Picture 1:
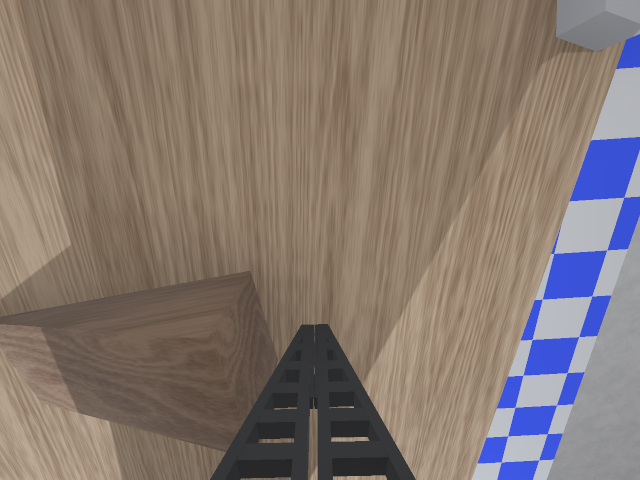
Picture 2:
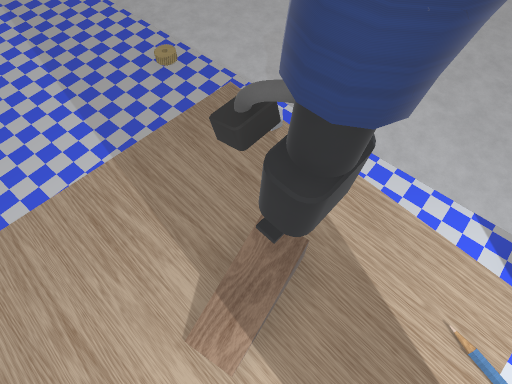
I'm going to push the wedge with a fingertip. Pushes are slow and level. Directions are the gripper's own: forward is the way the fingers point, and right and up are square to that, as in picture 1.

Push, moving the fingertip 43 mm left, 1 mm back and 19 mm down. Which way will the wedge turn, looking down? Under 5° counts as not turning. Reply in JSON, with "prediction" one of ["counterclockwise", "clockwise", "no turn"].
{"prediction": "clockwise"}

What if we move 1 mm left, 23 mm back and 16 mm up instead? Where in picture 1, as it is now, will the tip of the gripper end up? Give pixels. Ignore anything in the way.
(310, 344)
